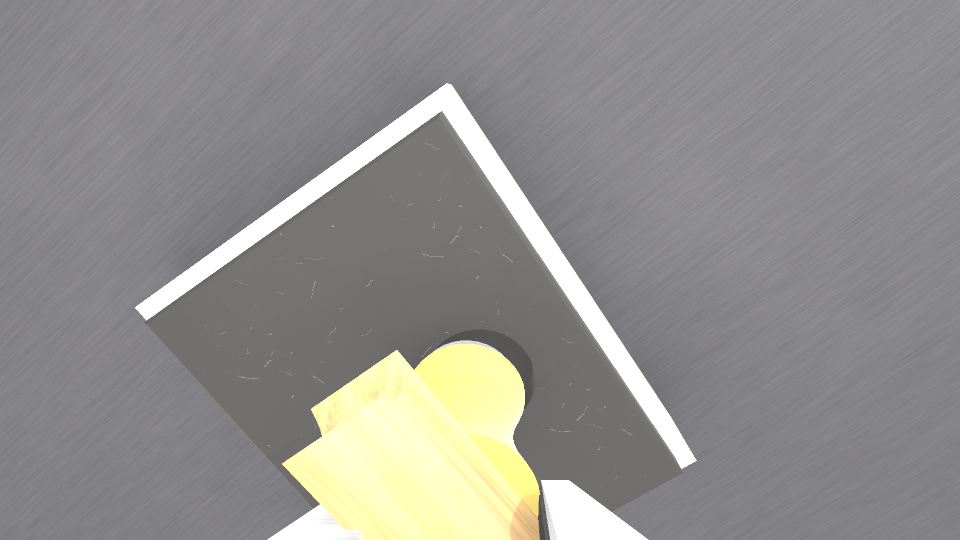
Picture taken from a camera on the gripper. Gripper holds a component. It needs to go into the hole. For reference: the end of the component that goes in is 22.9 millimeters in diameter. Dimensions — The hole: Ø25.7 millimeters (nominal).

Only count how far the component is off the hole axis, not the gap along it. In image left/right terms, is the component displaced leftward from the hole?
Yes

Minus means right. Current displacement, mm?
2.9 mm
